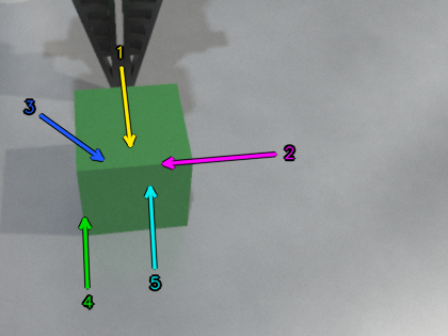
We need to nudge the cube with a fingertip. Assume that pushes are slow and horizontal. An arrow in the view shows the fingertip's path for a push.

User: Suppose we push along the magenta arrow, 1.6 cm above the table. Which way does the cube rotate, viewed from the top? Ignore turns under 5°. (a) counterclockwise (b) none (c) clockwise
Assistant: b
